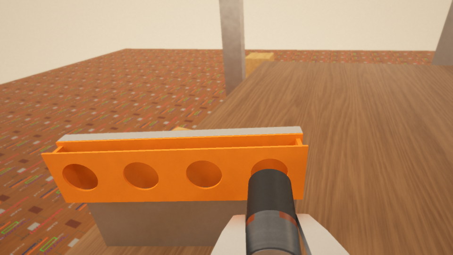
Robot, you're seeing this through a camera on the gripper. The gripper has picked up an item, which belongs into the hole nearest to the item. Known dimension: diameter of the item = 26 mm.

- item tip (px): (269, 184)
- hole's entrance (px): (269, 173)
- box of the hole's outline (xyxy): [250, 158, 288, 187]
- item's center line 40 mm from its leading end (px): (272, 244)
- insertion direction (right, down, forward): [0.05, -0.48, 0.87]
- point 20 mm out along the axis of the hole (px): (272, 193)
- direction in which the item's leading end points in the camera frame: [0.11, -0.52, 0.85]
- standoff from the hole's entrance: 24 mm
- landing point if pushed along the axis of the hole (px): (265, 161)
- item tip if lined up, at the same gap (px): (273, 198)
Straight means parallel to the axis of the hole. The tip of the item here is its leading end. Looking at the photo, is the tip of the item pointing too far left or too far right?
It's pointing too far right.
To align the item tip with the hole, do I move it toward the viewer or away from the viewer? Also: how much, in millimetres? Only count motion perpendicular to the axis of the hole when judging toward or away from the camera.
away, 12 mm
